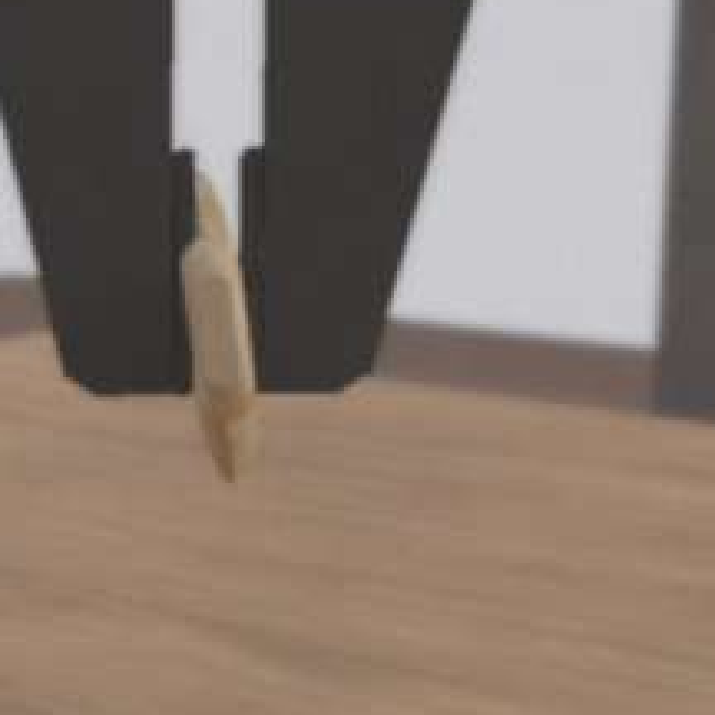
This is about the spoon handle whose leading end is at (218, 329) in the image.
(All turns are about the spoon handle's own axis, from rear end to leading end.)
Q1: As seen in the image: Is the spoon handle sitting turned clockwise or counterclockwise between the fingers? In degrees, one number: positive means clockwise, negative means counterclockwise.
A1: -8.3
